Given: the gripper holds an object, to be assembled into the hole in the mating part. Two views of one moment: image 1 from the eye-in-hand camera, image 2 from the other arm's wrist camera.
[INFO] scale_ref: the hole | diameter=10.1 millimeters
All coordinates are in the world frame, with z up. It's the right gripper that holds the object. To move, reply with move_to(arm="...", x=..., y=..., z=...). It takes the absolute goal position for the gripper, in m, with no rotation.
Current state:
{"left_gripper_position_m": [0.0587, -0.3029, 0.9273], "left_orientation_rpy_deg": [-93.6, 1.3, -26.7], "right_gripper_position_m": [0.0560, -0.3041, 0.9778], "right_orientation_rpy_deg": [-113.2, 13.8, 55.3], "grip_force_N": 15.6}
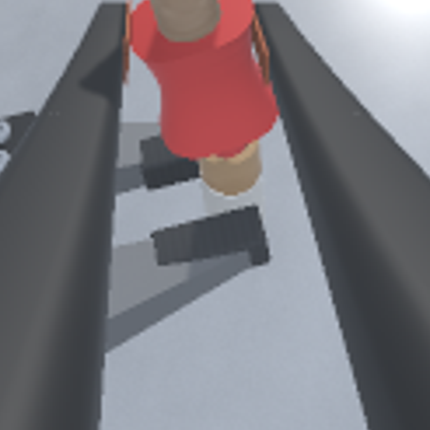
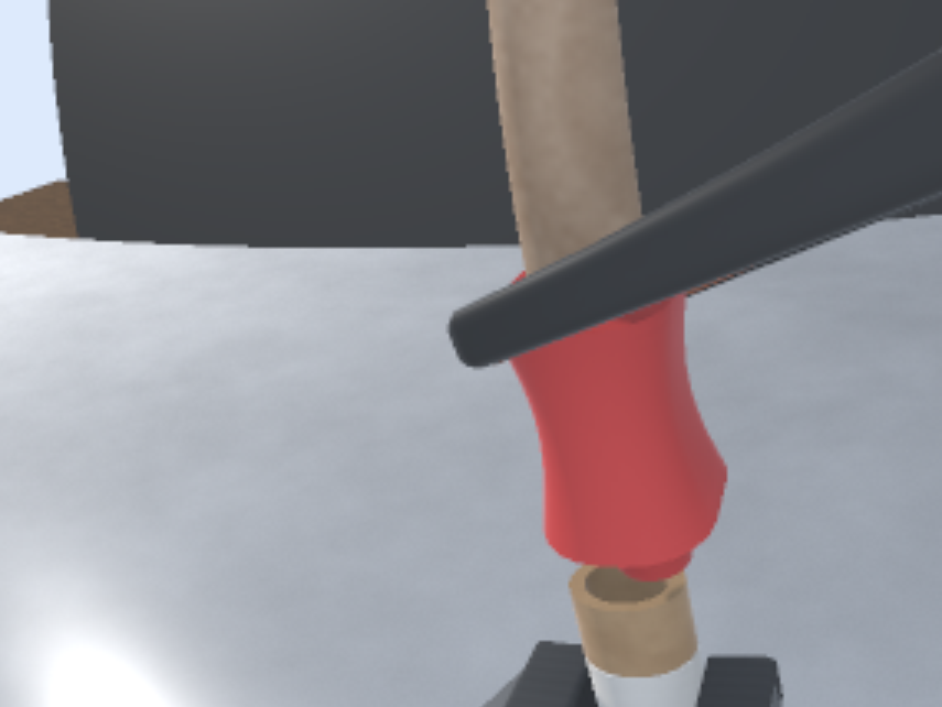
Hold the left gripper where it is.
move_to(arm="left", x=0.0587, y=-0.3029, z=0.9273)
